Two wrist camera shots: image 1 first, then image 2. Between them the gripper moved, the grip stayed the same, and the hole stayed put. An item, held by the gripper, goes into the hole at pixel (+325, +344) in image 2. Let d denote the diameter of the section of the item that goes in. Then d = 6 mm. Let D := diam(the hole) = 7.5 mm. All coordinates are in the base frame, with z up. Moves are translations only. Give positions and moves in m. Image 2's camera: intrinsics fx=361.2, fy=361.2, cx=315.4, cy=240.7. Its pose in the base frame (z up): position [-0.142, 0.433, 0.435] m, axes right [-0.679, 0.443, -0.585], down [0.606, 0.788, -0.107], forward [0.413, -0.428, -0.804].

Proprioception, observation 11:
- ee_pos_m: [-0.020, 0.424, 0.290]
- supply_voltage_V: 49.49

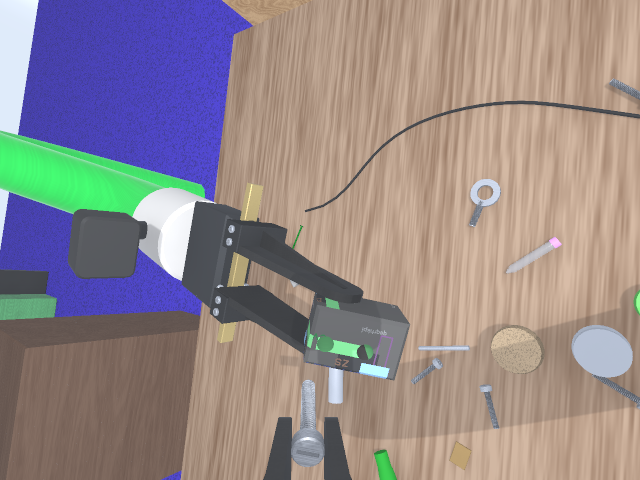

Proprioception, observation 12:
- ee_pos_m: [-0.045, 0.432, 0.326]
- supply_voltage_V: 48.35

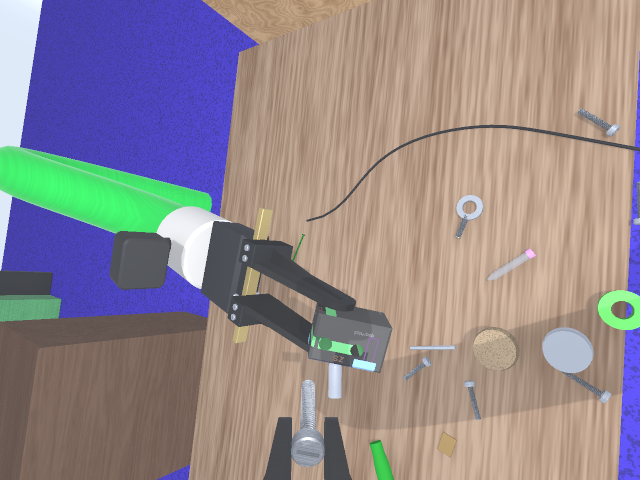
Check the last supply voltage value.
48.35 V

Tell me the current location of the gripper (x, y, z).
[-0.045, 0.432, 0.326]

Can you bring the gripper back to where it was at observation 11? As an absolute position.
[-0.020, 0.424, 0.290]

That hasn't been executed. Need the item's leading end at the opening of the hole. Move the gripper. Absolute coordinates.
[-0.038, 0.413, 0.289]
